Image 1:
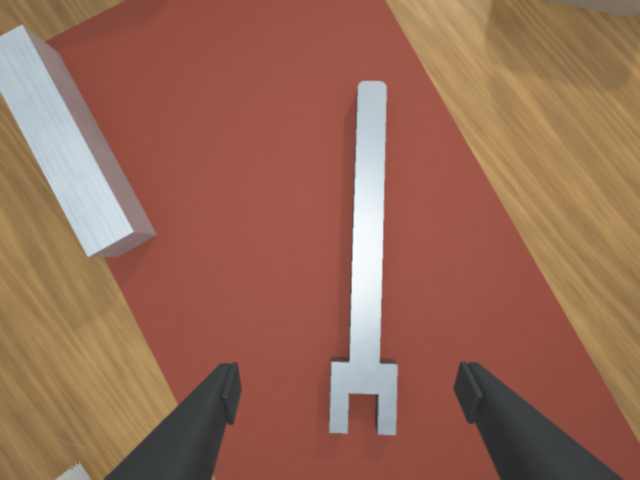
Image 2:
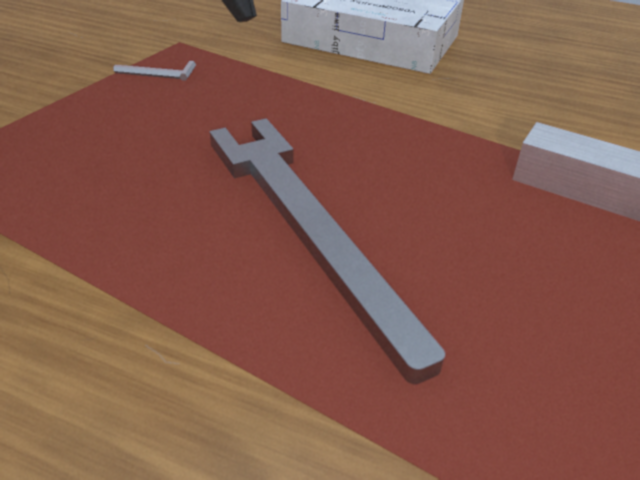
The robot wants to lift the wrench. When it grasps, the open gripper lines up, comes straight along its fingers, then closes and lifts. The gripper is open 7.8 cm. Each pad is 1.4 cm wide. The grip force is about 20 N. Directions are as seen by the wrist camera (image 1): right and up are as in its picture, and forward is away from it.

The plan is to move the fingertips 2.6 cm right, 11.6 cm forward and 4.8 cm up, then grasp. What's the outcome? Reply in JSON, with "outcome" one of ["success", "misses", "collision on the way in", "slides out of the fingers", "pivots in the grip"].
{"outcome": "success"}

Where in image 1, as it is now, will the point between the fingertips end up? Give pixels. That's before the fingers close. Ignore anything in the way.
(370, 241)

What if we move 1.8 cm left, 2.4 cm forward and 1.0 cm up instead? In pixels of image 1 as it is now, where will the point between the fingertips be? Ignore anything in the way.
(302, 328)

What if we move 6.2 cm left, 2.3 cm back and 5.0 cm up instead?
(142, 237)
